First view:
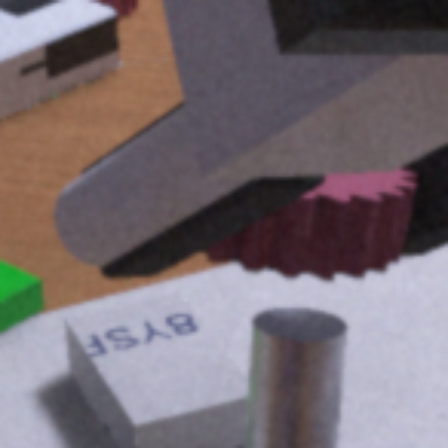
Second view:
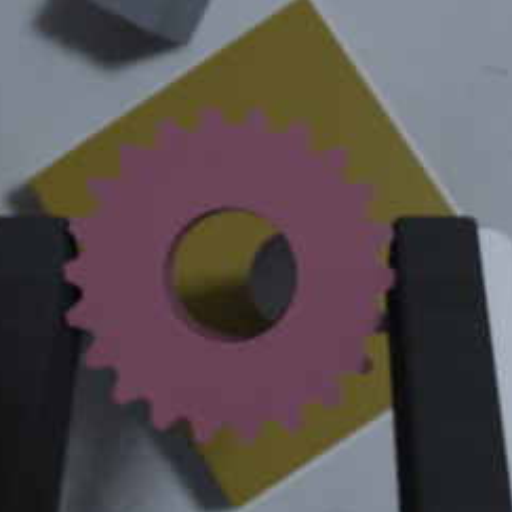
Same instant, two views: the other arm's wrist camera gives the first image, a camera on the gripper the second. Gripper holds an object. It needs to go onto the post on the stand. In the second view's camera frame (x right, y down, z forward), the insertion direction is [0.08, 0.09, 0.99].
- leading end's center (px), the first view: (268, 230)
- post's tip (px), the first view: (299, 323)
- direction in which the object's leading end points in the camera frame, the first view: [-0.15, 0.93, 0.34]
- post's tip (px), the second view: (300, 278)
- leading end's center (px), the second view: (234, 272)
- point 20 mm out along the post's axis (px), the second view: (286, 269)
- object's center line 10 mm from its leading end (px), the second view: (230, 275)
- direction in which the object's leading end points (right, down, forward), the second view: [0.00, 0.01, 1.00]
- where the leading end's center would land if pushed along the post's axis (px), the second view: (249, 278)
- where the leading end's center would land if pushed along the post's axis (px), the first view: (261, 331)
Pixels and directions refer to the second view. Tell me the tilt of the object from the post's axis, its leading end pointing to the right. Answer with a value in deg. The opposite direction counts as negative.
-4.7
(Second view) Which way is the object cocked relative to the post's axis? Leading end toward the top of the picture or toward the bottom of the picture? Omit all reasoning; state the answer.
up
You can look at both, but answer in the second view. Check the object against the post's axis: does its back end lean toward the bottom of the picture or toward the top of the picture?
down
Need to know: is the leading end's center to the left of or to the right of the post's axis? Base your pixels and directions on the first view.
left
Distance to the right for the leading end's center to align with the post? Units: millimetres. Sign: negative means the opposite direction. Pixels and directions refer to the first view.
5.0
